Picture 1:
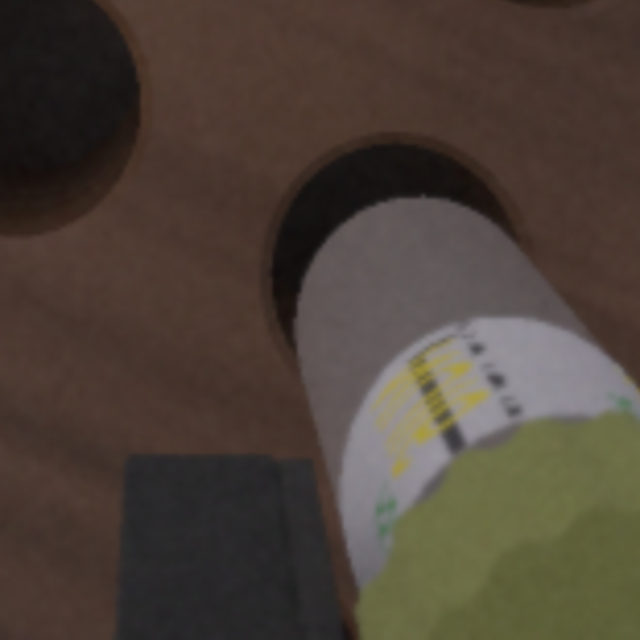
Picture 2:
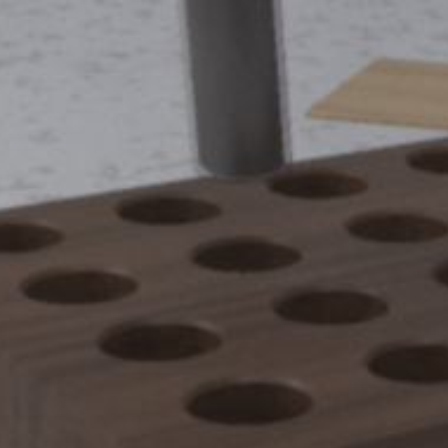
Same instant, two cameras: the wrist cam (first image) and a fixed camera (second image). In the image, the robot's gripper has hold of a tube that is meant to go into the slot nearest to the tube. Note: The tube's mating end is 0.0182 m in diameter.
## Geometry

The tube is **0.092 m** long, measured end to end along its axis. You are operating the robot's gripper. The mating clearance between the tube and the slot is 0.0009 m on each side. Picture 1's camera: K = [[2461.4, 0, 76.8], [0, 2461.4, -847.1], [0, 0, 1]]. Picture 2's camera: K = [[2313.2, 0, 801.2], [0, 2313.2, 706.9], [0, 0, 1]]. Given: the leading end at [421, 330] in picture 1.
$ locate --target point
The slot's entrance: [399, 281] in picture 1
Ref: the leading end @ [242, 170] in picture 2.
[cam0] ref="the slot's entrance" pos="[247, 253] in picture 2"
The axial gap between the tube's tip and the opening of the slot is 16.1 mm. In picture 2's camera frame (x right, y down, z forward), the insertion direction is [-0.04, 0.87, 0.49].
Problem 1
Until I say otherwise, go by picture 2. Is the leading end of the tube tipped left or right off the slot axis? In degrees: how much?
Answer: 0°
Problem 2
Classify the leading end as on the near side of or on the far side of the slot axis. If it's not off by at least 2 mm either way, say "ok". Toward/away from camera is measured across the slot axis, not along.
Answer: ok
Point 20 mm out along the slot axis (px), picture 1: [428, 333]
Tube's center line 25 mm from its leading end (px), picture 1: [463, 412]
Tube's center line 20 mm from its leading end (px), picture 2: [234, 61]
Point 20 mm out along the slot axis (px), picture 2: [239, 148]
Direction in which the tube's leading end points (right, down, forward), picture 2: [-0.04, 0.87, 0.49]
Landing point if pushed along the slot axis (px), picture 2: [249, 254]
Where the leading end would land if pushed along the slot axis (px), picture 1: [399, 288]
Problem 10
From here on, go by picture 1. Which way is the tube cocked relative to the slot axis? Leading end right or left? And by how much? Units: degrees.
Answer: 0°
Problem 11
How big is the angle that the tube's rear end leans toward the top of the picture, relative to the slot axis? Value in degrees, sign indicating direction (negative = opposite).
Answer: 0
